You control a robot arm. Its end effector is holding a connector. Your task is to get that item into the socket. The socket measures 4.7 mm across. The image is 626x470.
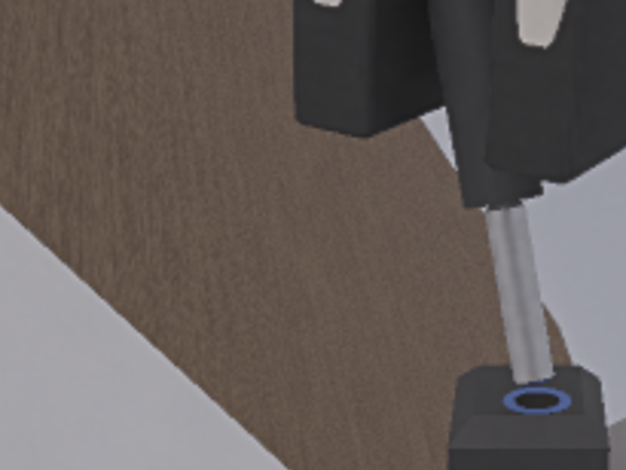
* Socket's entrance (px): [537, 400]
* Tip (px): [535, 383]
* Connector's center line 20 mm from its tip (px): [500, 180]
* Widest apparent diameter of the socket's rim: 46 px
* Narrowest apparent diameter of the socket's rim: 18 px
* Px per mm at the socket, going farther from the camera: 3.8
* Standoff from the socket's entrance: 2.3 mm
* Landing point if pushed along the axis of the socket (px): [534, 404]
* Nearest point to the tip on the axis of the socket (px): [537, 379]
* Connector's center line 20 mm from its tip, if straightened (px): [535, 182]
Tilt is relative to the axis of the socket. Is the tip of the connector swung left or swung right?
It's swung right.
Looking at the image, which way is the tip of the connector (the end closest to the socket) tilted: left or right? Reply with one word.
right
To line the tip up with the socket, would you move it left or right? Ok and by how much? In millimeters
0.2 mm right
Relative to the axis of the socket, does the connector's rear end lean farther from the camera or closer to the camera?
Farther
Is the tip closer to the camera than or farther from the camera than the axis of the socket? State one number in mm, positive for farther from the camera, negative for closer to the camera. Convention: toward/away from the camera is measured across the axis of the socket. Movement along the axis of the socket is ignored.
-1.1
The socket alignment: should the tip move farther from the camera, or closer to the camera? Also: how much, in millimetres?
1.1 mm farther
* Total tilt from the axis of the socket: 14°
